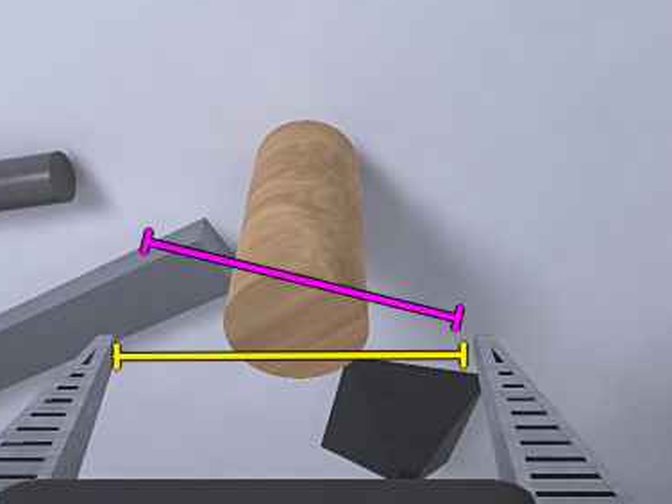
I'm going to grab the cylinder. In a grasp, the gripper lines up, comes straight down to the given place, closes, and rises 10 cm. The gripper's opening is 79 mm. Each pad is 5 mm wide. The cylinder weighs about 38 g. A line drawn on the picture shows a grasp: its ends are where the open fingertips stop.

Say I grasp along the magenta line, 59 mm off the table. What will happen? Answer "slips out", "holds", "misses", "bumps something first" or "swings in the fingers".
holds
